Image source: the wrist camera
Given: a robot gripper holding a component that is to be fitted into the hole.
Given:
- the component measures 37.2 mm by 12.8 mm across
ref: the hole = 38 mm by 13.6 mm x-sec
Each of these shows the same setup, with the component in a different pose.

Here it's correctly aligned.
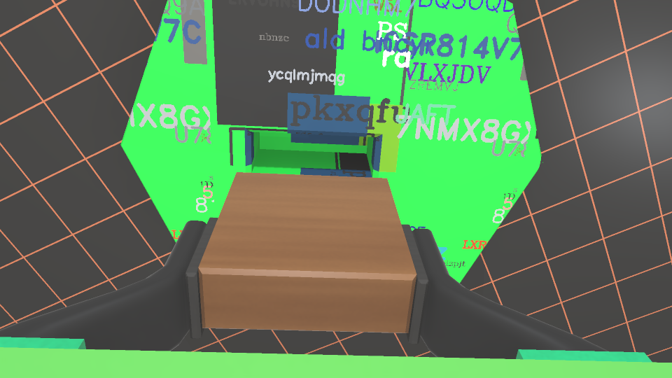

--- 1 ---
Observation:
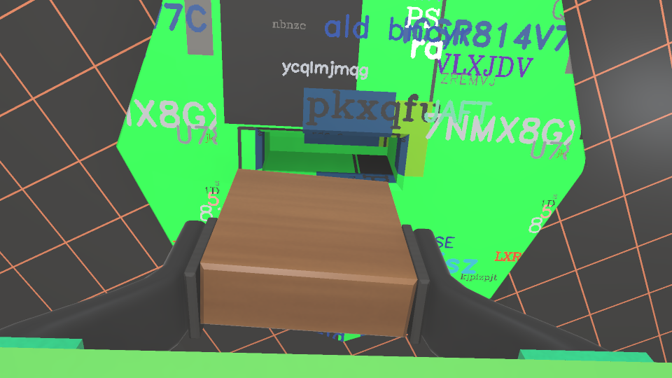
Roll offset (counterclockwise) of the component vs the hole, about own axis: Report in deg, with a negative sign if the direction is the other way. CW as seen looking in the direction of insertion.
-3.1
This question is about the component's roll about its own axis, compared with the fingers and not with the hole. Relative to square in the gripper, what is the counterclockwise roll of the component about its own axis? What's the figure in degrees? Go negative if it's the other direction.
-3.1
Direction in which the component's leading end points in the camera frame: [-0.03, -0.41, 0.91]
